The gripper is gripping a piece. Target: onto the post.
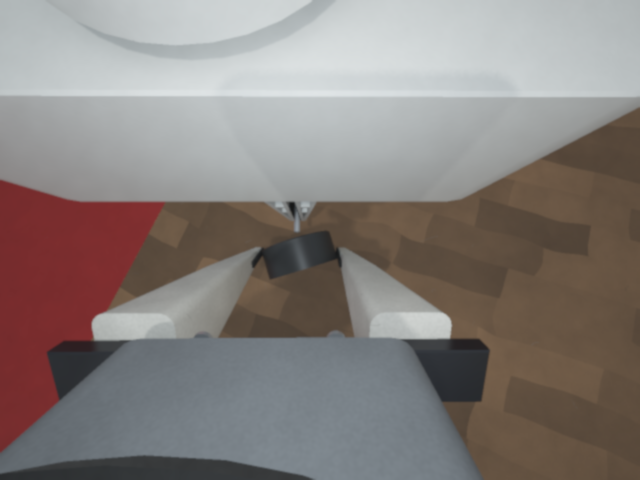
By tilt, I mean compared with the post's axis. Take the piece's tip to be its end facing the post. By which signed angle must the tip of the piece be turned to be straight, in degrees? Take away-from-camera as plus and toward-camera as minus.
+6°

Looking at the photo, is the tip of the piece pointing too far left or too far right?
It's pointing too far left.
